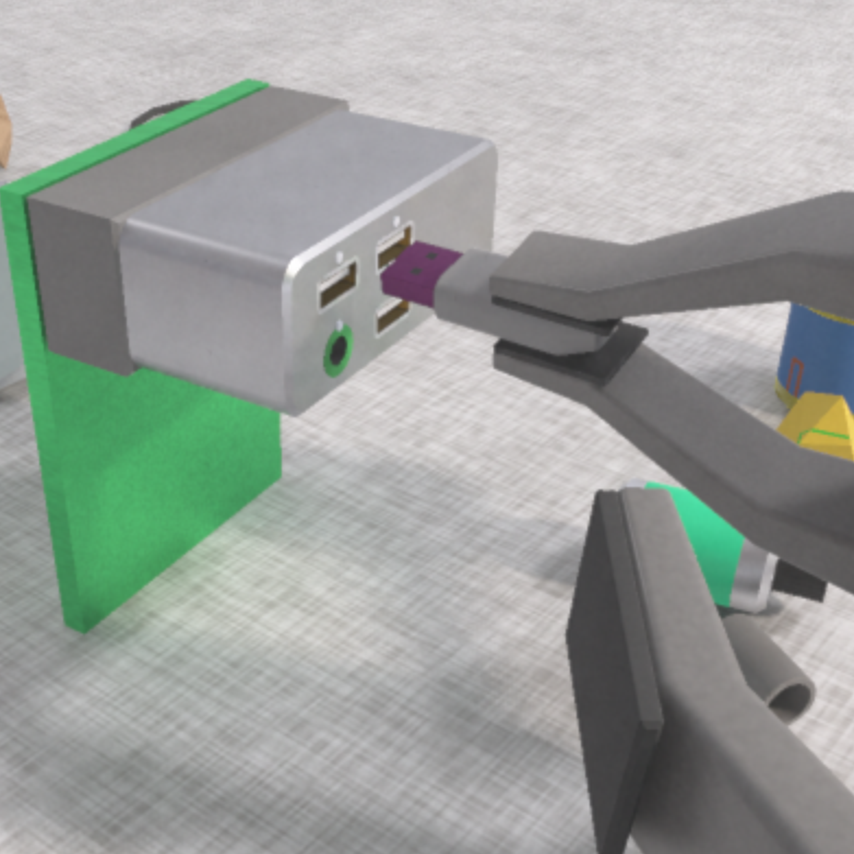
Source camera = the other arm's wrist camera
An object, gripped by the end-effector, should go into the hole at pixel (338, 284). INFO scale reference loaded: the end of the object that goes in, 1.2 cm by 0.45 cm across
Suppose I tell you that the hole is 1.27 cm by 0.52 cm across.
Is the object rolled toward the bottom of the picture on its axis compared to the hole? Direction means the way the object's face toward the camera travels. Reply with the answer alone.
yes
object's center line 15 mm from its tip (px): (469, 286)
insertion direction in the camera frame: [-0.84, -0.31, 0.45]
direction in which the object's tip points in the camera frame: [-0.81, -0.34, 0.48]
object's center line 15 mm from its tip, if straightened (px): (471, 285)
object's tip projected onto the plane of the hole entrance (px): (343, 252)
